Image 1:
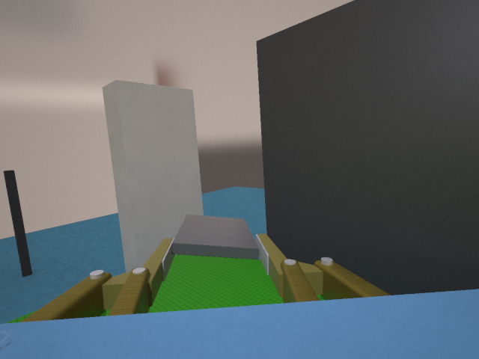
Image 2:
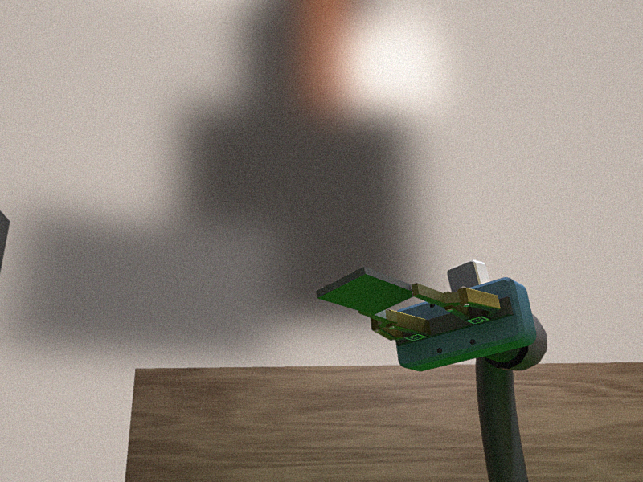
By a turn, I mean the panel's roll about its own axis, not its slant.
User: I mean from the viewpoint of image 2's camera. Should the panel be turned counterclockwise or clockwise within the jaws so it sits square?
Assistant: Clockwise

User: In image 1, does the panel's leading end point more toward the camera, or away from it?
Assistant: Away

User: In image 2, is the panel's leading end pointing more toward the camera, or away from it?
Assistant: Toward

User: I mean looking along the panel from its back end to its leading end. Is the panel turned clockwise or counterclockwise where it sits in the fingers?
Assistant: Clockwise
